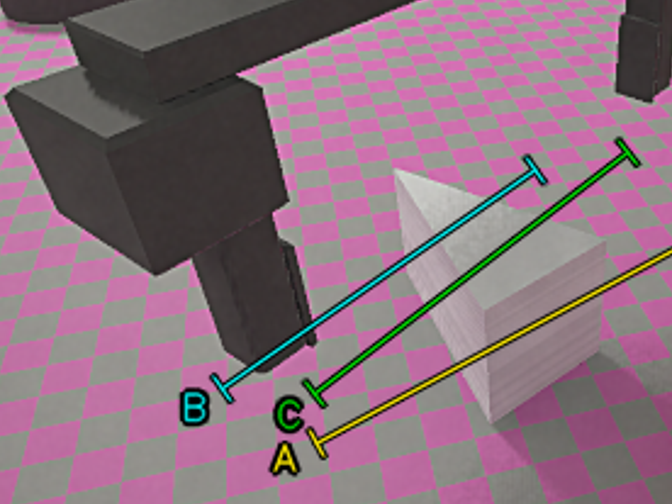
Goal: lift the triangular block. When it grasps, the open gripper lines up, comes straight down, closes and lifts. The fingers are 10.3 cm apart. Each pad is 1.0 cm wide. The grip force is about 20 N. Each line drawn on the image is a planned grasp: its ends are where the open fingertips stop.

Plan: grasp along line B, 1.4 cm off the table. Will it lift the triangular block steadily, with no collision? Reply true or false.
true
